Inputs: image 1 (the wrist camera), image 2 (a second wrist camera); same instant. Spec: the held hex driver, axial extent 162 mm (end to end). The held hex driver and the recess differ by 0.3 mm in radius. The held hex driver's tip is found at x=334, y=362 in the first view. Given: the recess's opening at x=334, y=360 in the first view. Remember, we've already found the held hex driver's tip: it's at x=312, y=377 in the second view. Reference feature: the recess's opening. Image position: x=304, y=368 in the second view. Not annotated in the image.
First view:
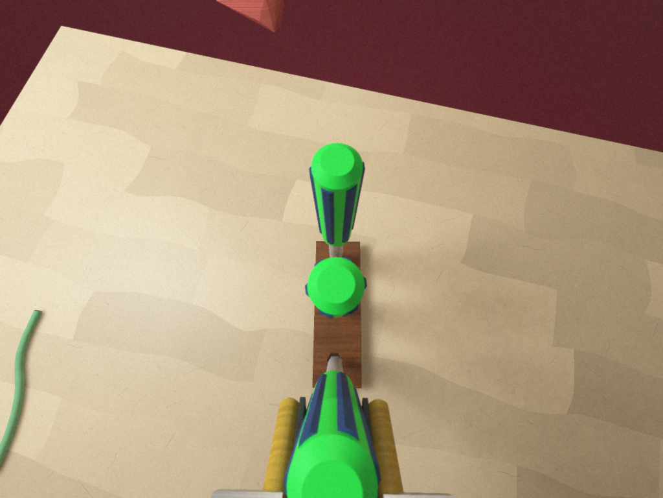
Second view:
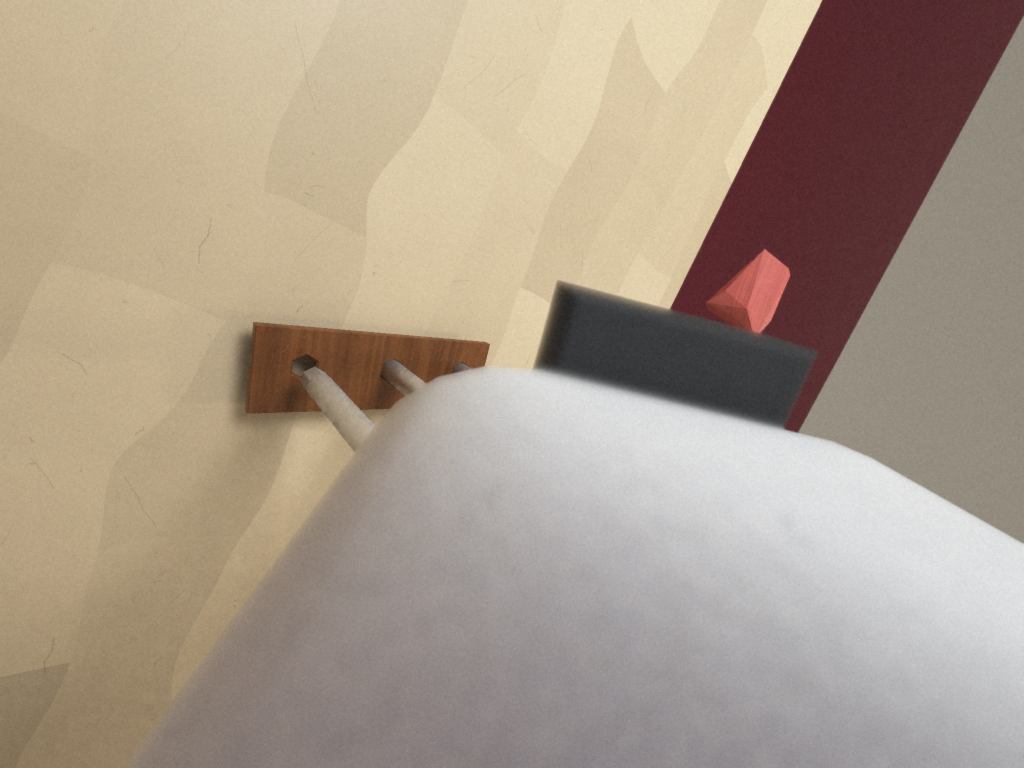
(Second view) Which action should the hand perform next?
It's lined up and straight, so guide it straight in.
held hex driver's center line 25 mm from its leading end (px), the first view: x=334, y=367
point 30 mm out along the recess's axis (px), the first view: x=334, y=366
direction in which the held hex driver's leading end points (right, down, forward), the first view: [0.01, 0.24, 0.97]
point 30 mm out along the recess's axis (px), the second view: x=328, y=396
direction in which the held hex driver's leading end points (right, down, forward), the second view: [-0.61, -0.36, 0.70]
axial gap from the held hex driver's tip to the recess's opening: 11 mm
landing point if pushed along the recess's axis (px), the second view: x=304, y=368
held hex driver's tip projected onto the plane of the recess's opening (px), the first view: x=334, y=360

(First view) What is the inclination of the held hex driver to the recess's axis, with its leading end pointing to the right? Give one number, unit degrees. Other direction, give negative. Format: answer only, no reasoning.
0
